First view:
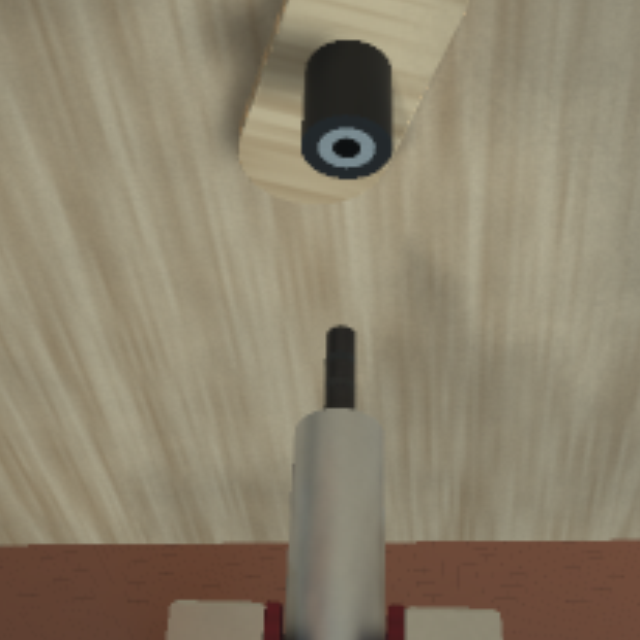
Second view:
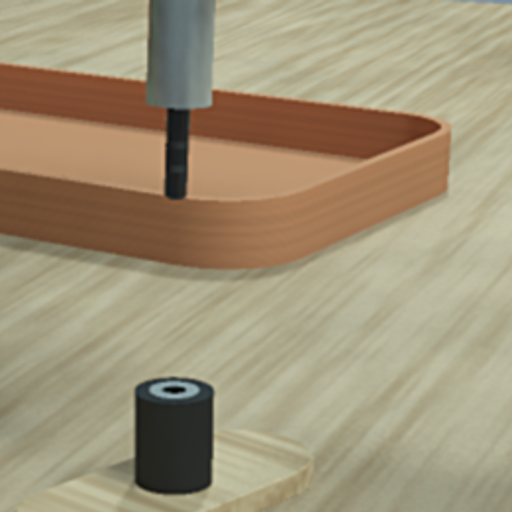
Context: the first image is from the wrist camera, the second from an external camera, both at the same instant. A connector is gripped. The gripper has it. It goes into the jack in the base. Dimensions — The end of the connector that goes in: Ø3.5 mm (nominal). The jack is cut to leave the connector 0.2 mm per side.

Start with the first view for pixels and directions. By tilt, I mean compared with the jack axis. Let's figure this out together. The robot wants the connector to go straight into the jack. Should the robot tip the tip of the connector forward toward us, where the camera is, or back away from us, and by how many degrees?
Forward toward us, 3.2 degrees.
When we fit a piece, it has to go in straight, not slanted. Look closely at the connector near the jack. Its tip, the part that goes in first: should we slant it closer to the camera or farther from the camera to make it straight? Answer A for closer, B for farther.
A
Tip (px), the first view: (341, 331)
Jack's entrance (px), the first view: (346, 148)
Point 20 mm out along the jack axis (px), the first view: (343, 265)
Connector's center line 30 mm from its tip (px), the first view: (335, 572)
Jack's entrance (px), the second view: (174, 390)
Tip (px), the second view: (175, 198)
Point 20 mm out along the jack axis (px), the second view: (175, 264)
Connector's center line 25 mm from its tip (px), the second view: (181, 26)
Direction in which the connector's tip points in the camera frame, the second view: [-0.03, 0.95, 0.32]
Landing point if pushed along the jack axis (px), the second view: (173, 389)
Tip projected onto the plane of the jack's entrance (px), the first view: (345, 147)
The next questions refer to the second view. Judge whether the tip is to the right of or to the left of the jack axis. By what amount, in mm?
Left, 0.1 mm
